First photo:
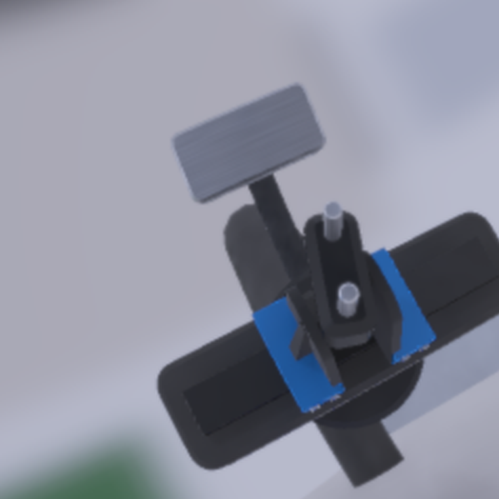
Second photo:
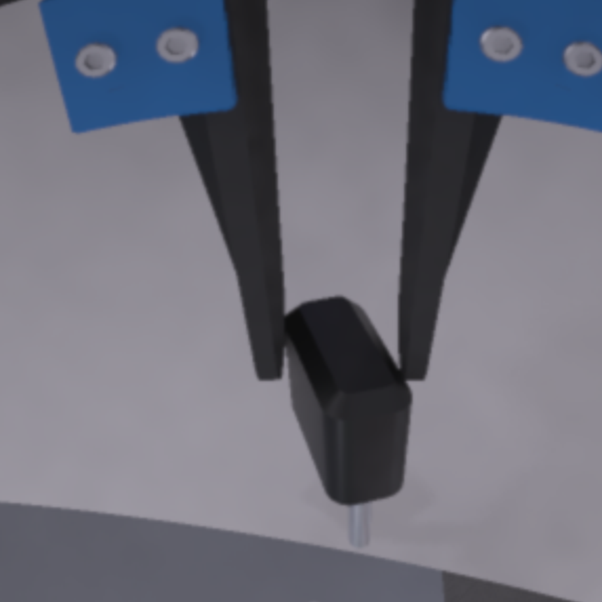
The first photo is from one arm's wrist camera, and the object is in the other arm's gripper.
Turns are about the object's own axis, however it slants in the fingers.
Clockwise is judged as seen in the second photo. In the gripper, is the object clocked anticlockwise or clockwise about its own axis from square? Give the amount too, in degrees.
17° anticlockwise

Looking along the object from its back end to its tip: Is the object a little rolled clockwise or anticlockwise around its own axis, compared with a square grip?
Anticlockwise

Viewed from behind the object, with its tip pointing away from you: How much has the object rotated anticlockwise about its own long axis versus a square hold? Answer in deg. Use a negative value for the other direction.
17

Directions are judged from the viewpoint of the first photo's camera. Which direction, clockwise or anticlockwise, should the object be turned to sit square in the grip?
Anticlockwise
